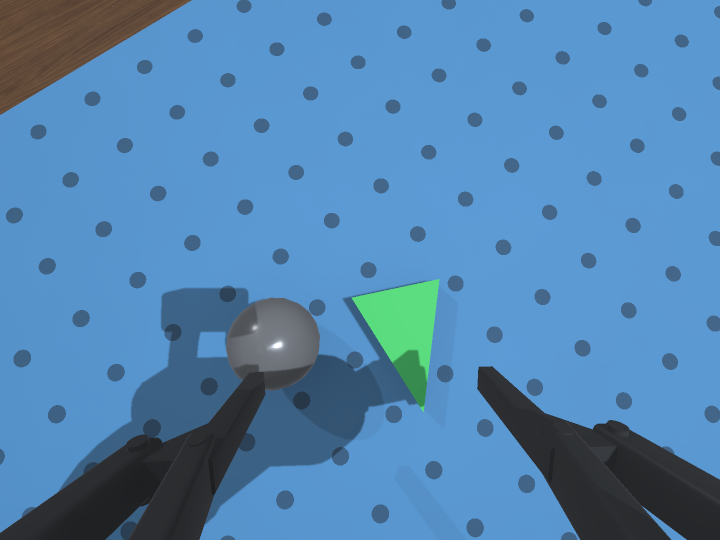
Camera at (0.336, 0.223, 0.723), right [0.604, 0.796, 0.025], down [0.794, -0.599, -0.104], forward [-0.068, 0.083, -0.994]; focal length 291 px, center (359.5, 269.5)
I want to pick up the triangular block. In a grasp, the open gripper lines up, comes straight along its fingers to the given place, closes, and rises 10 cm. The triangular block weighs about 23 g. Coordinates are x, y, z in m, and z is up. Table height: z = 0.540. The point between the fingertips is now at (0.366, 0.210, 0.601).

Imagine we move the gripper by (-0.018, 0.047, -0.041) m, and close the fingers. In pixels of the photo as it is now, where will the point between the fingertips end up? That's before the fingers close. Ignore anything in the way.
(414, 281)

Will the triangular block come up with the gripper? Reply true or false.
false
